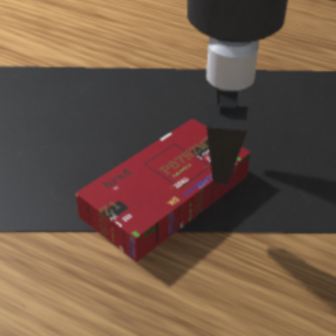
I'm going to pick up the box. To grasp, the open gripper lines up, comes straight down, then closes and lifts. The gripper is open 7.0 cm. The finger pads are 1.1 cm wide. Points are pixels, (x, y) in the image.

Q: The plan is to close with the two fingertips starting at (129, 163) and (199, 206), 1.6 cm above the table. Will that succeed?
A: Yes.
